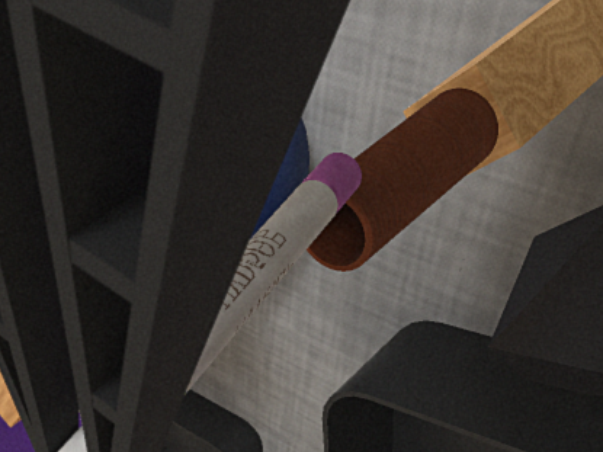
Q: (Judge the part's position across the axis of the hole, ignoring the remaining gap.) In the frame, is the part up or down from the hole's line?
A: It's up from the line in the frame.
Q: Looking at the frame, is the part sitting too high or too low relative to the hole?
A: Too high
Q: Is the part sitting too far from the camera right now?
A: No
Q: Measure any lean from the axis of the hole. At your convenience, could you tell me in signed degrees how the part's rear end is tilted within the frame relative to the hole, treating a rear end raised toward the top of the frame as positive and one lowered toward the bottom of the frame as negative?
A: -8.0°
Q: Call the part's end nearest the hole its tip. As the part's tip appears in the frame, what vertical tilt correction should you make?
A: Tip tilted down
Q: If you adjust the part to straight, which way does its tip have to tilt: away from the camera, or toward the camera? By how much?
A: Toward the camera, 4.3 degrees
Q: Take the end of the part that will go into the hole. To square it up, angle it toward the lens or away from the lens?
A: Toward the lens
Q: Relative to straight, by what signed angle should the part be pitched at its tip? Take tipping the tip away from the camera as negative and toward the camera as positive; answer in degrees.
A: +4.3°
